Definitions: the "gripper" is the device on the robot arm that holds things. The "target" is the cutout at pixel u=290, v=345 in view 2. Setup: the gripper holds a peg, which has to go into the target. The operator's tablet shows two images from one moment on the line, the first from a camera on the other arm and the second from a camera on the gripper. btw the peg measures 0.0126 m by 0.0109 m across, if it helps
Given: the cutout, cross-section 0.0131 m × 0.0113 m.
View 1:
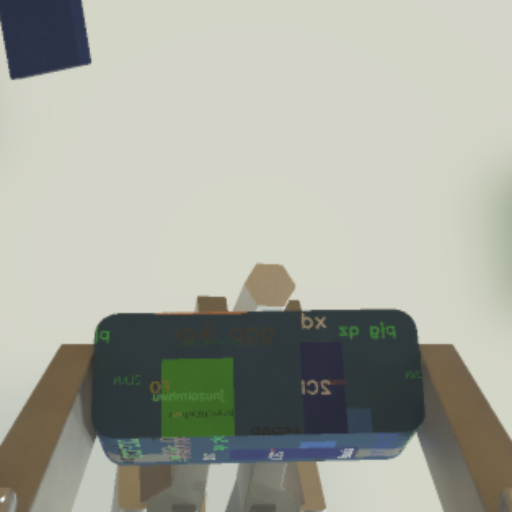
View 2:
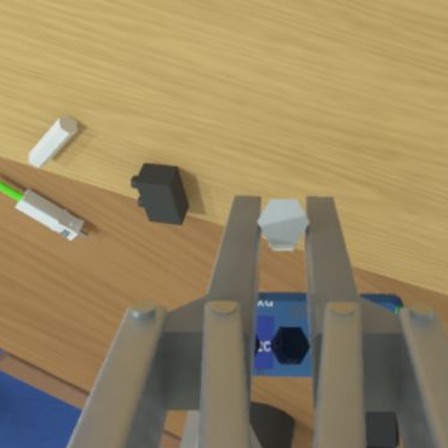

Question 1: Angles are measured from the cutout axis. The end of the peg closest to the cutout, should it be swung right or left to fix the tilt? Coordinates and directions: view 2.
It should be swung right.
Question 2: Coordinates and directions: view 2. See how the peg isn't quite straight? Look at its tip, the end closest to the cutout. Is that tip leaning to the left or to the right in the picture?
Left
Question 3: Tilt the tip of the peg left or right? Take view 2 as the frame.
Right
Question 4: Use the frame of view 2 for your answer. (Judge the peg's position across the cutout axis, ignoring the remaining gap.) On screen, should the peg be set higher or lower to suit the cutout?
lower
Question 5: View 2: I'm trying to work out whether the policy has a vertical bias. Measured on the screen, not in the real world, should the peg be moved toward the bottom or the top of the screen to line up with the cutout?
Bottom
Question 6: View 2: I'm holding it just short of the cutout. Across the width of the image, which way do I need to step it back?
To the right.
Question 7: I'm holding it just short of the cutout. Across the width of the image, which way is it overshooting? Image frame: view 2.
To the left.
